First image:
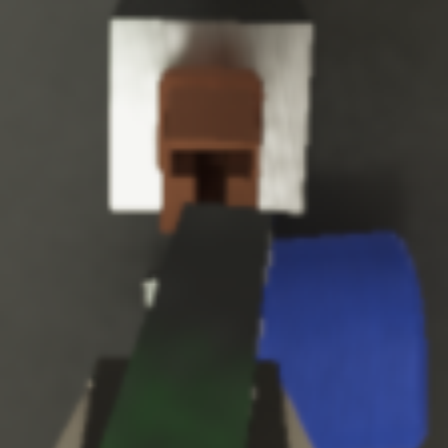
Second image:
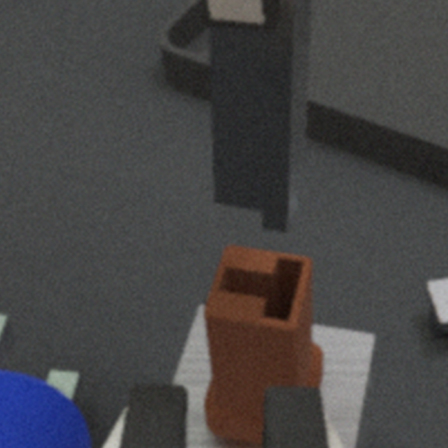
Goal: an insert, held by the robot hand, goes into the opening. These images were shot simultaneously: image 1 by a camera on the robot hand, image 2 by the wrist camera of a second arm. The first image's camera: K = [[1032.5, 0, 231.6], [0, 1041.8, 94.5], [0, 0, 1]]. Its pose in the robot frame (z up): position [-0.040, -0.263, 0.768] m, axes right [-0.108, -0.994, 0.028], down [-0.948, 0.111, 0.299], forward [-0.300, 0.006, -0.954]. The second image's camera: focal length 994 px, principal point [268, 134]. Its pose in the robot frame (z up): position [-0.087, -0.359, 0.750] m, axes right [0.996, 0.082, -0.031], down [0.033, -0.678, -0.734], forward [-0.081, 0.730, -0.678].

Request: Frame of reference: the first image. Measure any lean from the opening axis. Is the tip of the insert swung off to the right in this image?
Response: Yes.
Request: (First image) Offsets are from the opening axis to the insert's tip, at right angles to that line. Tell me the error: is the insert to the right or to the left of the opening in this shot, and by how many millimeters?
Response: To the right, 2.0 millimeters
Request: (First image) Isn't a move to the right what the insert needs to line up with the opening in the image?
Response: No
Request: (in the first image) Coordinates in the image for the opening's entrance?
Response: [210, 188]
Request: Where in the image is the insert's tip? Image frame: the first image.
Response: [227, 246]
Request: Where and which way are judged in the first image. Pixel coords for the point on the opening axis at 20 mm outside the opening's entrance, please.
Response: [211, 246]
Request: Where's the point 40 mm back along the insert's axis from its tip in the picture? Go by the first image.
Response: [189, 425]
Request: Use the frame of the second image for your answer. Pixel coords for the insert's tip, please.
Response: [256, 202]
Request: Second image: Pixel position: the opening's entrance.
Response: [259, 284]
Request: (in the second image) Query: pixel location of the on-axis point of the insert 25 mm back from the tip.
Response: [257, 57]
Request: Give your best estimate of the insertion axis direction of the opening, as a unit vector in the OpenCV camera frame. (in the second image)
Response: [0.03, 0.73, 0.68]
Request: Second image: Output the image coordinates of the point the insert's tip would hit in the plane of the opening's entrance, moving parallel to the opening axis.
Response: [262, 295]
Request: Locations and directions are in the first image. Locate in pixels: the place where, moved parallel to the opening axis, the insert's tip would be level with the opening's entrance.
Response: [223, 182]
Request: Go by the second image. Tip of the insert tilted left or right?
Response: Left
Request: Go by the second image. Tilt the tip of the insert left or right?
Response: Right
